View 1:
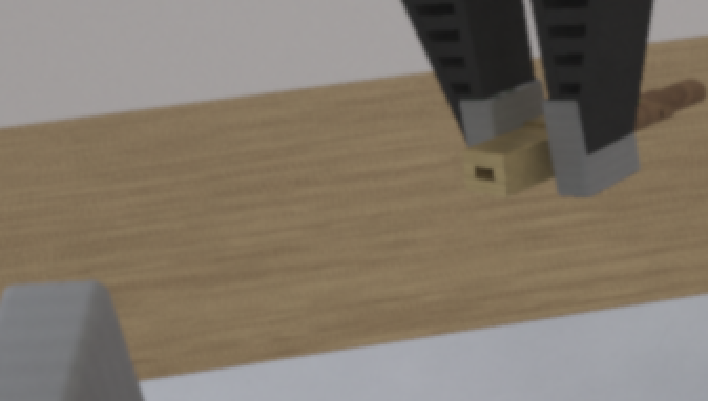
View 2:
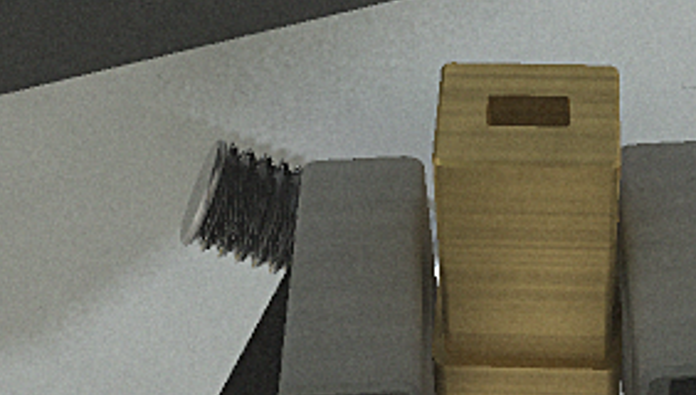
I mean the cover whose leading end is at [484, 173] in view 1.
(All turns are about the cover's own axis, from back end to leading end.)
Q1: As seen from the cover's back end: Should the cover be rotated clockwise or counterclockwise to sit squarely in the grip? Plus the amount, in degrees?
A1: Clockwise, 4°
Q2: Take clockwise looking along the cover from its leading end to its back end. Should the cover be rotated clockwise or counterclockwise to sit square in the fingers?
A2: Counterclockwise
